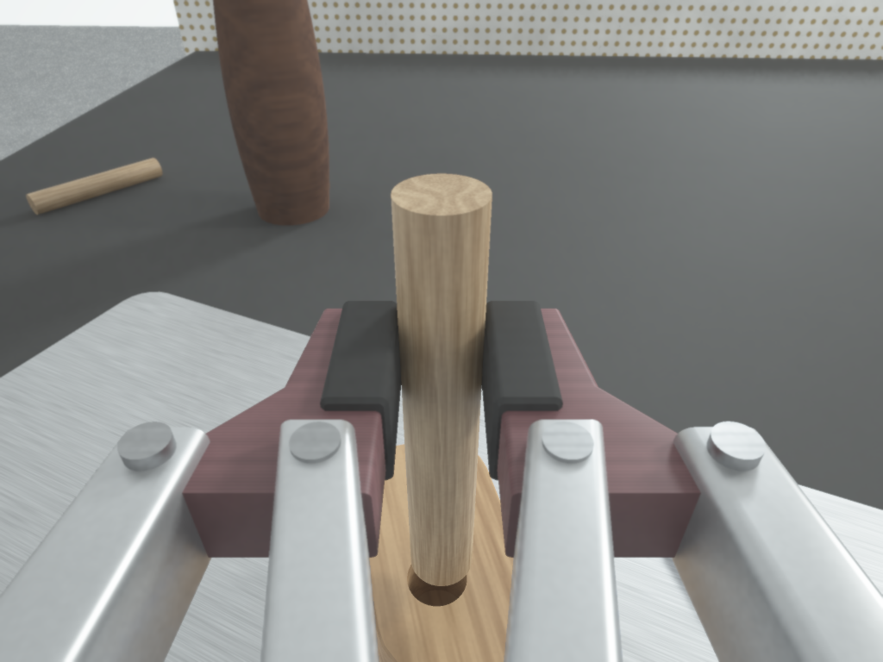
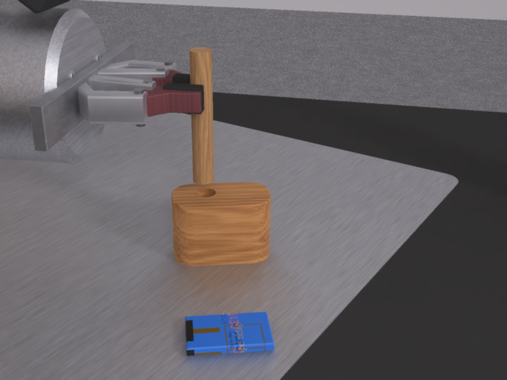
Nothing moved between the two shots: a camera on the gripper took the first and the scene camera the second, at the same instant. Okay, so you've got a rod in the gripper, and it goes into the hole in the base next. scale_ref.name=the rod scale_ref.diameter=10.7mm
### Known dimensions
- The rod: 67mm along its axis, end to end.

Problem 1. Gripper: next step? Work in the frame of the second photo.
Move the rod 0.8 mm right and 0.7 mm away from the camera. Then guide it straight in.
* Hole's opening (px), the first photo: (437, 577)
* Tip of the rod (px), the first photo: (441, 557)
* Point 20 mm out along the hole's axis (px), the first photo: (436, 509)
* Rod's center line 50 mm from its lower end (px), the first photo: (441, 325)
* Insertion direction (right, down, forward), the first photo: [0.00, 0.80, 0.60]
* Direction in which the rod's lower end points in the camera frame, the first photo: [0.00, 0.80, 0.60]
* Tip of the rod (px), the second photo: (203, 180)
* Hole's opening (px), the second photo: (205, 192)
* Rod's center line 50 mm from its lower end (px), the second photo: (201, 85)
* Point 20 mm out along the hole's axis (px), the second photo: (204, 157)
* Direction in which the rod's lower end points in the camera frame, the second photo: [-0.01, 0.91, 0.42]
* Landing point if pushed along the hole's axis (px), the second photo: (203, 193)
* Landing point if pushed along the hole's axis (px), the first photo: (441, 580)
